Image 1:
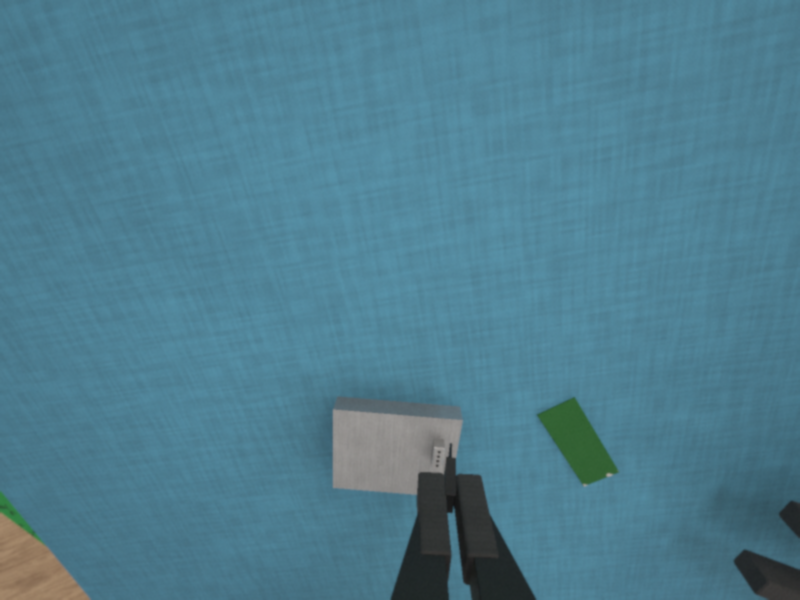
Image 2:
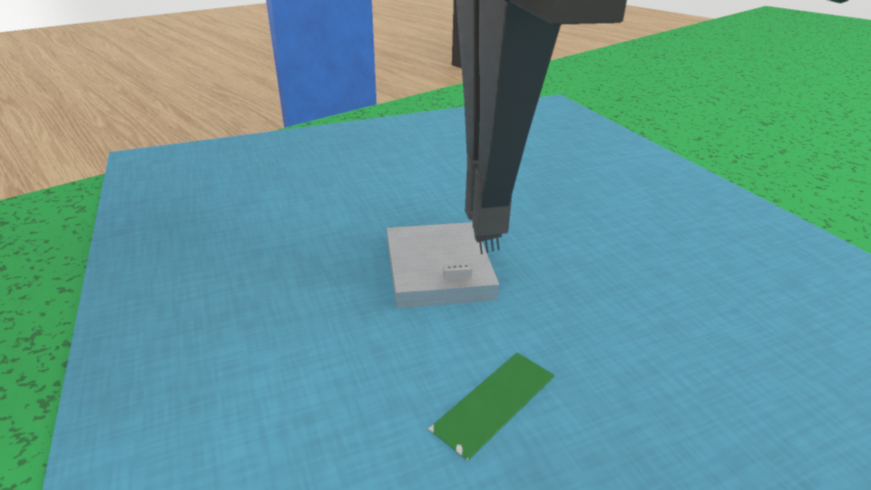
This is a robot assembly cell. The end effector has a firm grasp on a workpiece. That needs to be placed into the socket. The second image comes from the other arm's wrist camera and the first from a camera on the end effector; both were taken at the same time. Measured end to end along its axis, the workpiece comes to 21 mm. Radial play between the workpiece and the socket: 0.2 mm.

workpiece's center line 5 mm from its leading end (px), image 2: (488, 241)
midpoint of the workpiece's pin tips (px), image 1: (450, 450)

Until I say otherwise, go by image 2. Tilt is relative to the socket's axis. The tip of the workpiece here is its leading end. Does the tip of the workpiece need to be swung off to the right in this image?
No.

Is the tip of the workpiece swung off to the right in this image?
Yes.
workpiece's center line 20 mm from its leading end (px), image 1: (448, 502)
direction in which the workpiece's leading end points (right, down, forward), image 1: [0.14, -0.51, 0.85]
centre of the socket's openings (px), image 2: (457, 266)
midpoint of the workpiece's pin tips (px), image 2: (490, 251)

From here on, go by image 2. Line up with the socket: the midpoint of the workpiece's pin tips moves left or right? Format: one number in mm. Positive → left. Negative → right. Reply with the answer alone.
14

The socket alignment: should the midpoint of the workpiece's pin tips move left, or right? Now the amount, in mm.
left, 14 mm
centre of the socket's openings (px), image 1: (438, 459)
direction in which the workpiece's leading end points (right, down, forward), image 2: [0.16, 0.87, 0.47]
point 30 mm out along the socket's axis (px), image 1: (444, 529)

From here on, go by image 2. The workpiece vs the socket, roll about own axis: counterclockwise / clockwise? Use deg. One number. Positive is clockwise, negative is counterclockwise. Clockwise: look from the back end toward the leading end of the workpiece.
-3
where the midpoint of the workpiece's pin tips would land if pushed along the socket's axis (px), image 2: (489, 267)
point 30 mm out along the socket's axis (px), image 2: (460, 206)
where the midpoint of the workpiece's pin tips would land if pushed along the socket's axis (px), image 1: (448, 434)
